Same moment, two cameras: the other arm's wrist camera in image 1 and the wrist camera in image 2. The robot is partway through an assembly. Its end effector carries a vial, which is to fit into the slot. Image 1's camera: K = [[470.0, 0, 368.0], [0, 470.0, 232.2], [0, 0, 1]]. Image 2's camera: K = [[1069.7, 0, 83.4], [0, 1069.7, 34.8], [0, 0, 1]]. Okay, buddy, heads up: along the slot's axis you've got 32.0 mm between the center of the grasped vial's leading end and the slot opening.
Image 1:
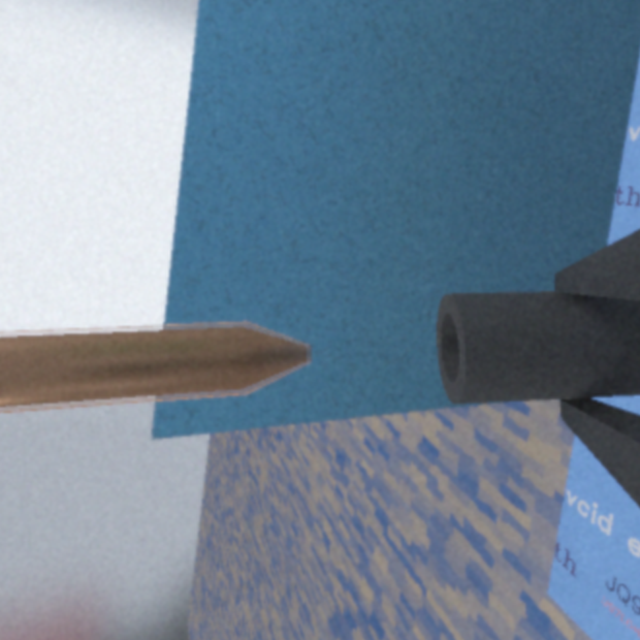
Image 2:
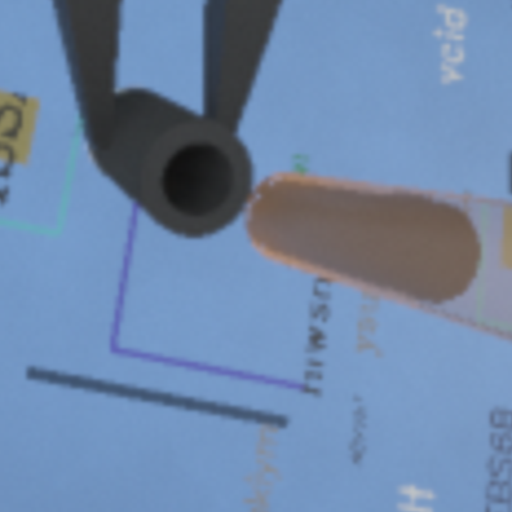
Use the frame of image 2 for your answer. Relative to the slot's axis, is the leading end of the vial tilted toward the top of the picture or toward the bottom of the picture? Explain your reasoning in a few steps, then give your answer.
Leading end at x=256, y=210
50 mm back along its center line: x=398, y=243
If it were straight, that would be at x=396, y=303
The difference has a component of 58.8 px toward the top of the picture
At about 7.3 px/mm, that's 58.8 / 7.3 = 8.1 mm
Its tail end leans asin(8.1 / 50) = 9° that way, so its leading end points toward the bottom of the picture
Answer: Down
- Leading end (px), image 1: x=310, y=353
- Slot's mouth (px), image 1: x=449, y=347
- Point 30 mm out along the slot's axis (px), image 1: x=319, y=351
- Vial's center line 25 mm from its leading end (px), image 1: x=190, y=360
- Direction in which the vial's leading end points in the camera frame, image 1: [0.97, 0.01, 0.26]
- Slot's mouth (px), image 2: x=197, y=179
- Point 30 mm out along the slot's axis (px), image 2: x=251, y=216
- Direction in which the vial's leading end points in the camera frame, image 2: [-0.22, 0.07, 0.97]
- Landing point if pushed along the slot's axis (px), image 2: x=198, y=171
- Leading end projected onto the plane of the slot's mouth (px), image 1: x=451, y=348
